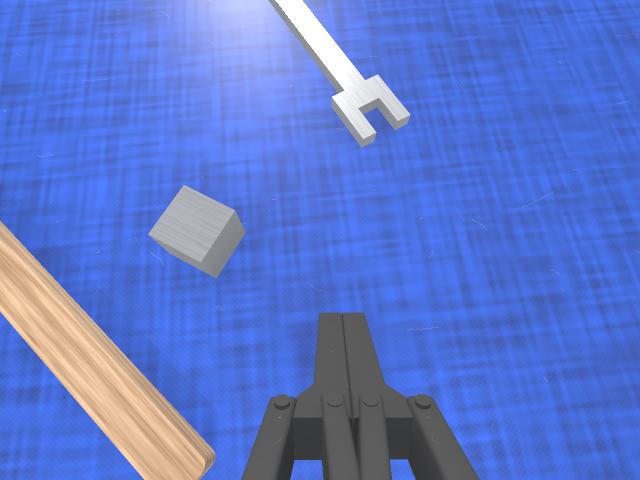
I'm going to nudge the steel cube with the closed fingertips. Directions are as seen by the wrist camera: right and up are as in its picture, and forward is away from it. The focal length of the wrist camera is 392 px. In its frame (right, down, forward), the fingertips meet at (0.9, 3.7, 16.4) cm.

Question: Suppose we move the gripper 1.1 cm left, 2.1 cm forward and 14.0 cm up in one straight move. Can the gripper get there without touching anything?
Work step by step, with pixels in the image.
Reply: Path of the gripper's tip: (341, 329) to (314, 22)
Height above the table: 0.8 cm to 3.6 cm
Nothing is in the way.
Answer: Yes.

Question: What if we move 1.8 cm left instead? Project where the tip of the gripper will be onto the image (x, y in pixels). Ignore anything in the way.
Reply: (297, 329)
